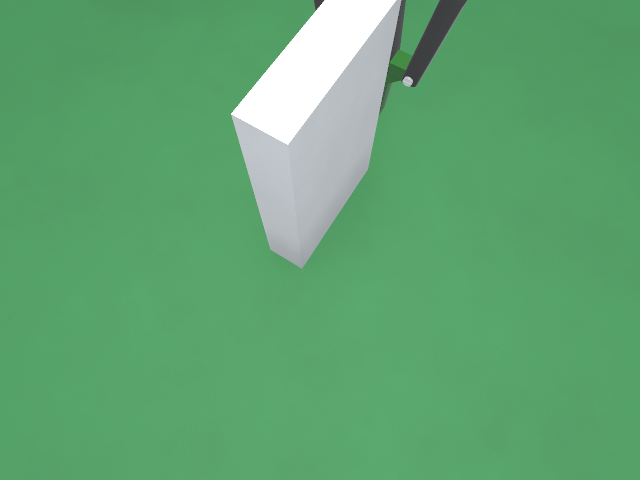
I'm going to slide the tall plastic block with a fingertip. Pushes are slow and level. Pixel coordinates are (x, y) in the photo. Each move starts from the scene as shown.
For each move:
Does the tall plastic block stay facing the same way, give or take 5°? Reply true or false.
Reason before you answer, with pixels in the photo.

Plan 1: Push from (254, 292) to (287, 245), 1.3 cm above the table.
Center of mass: (321, 150)
The line of the push goes through the center of mass.
That leaves almost no lever to turn it.
Answer: true

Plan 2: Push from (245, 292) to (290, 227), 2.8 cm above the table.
Center of mass: (321, 150)
The line of the push goes through the center of mass.
That leaves almost no lever to turn it.
Answer: true
